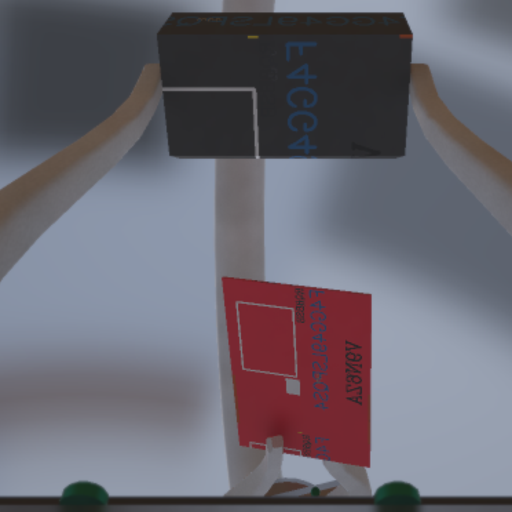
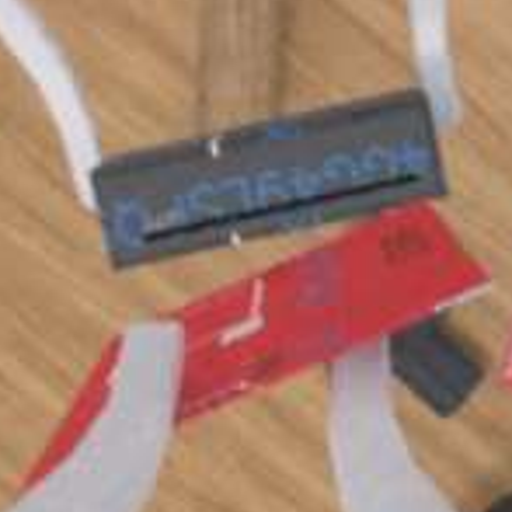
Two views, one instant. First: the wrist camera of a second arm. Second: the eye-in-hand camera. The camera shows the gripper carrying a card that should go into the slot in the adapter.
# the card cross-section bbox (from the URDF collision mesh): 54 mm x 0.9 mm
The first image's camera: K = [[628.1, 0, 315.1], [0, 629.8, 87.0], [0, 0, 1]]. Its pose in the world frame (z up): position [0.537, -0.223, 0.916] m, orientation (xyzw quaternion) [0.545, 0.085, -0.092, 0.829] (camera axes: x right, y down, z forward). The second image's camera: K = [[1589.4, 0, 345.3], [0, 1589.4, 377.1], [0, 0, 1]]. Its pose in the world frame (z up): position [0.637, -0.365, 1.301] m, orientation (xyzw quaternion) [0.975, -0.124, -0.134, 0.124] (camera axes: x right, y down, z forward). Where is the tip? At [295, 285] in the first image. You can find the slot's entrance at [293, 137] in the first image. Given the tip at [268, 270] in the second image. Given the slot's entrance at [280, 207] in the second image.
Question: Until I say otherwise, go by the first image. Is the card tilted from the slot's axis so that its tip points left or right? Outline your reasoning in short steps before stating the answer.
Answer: Tip at [295, 285]
50 mm back along its center line: [300, 390]
If it were straight, that would be at [296, 389]
The difference has a component of 3.6 px right
At about 2.62 px/mm, that's 3.6 / 2.62 = 1.4 mm
Its tail end leans asin(1.4 / 50) = 2° that way, so its tip points left
Answer: left
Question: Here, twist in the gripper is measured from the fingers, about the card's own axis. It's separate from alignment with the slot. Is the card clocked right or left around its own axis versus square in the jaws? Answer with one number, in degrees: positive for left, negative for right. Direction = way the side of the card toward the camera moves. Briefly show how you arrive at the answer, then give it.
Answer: Across its tip, its midline runs from [225, 277] to [367, 293]
Square in the fingers, that would run from [222, 299] to [364, 272]
So it's rolled about 26° left
Answer: 26
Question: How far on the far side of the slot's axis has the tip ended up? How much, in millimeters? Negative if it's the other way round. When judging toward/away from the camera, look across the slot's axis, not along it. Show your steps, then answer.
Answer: Tip at [295, 285], slot at [293, 137]
Gap along the axis ≈ 59.7 mm
Pushed straight in, it lands at [292, 133]
Its miss has a component of 4.2 px away from the camera
Scale that way ≈ 1.5 px/mm
Offset = 4.2 / 1.5 = 2.8 mm
Answer: 2.8
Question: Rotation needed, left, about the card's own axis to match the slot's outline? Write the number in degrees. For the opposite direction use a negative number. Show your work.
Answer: Across its tip, its midline runs from [225, 277] to [367, 293]
Matched to the slot, that would run from [222, 287] to [368, 283]
So it's rolled about 12° left
Answer: -12
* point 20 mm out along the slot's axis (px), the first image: [294, 193]
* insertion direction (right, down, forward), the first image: [0.00, -0.92, -0.40]
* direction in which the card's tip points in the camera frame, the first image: [-0.03, -0.92, -0.39]
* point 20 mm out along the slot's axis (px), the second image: [276, 221]
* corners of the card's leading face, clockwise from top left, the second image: [120, 334], [416, 201], [418, 206], [122, 339]
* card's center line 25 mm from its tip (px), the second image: [265, 295]
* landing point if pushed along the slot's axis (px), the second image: [281, 222]
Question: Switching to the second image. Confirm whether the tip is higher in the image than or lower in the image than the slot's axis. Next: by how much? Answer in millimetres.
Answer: 2.8 mm lower
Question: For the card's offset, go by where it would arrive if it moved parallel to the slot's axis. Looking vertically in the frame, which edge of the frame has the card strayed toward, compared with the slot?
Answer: The bottom edge
